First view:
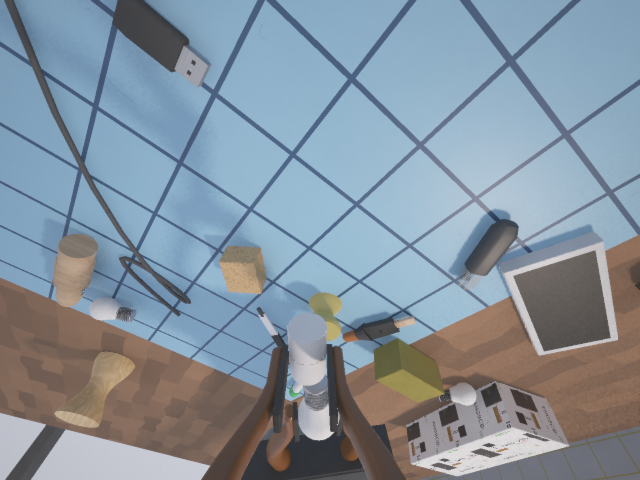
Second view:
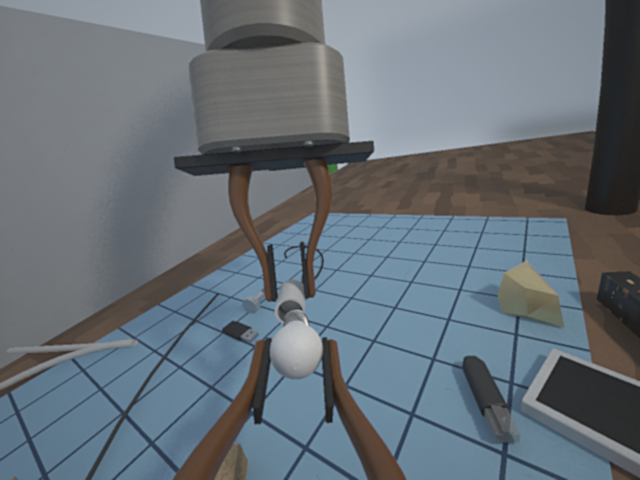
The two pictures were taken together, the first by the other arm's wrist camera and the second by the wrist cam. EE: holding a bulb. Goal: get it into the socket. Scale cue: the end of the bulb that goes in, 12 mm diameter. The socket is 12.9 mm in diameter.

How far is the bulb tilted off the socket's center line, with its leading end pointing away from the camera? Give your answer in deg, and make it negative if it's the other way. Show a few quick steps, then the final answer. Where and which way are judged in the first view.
Leading end at [315, 381]
30 mm back along its center line: [319, 420]
If it were straight, that would be at [315, 418]
The difference has a component of 2.8 px towards the camera
At about 2.09 px/mm, that's 2.8 / 2.09 = 1.3 mm
Its back end leans asin(1.3 / 30) = 2° that way, so its leading end points away from the camera
Answer: +2
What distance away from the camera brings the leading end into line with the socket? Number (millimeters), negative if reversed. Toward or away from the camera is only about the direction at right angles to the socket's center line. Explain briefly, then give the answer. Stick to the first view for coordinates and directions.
The first view: leading end at [315, 381], socket at [308, 368]
The second view: leading end at [295, 320], socket at [290, 311]
Let g be the gap along the axis, d the offset away from the first view's camera, and s the offset to the right in the first view
s ≈ 3.3 mm
In the first view it looks 5.4 mm out along the axis: 0.58 g - 0.82 d + 0.02 s = 5.4
In the second view it looks 3.9 mm out along the axis: 0.46 g + 0.87 d - 0.17 s = 3.9
Solving: g = 9.4 mm, d = 0.2 mm
Answer: -0.2
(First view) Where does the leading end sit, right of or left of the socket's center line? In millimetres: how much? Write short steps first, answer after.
Leading end at [315, 381], socket at [308, 368]
Gap along the axis ≈ 9.4 mm
Pushed straight in, it lands at [315, 368]
Its miss has a component of 7.6 px right
Scale that way ≈ 2.31 px/mm
Offset = 7.6 / 2.31 = 3.3 mm
Answer: 3.3 mm right
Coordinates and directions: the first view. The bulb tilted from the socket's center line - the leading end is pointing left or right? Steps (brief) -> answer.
Leading end at [315, 381]
30 mm back along its center line: [319, 420]
If it were straight, that would be at [315, 418]
The difference has a component of 3.0 px right
At about 2.0 px/mm, that's 3.0 / 2.0 = 1.5 mm
Its back end leans asin(1.5 / 30) = 3° that way, so its leading end points left
Answer: left
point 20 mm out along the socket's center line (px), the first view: [308, 395]
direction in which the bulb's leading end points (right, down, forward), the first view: [-0.05, -0.88, -0.47]
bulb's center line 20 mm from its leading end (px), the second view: [296, 343]
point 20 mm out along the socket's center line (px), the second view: [287, 333]
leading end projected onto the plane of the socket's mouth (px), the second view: [296, 311]
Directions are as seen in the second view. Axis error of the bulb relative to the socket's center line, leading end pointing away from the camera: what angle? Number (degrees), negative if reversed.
+3
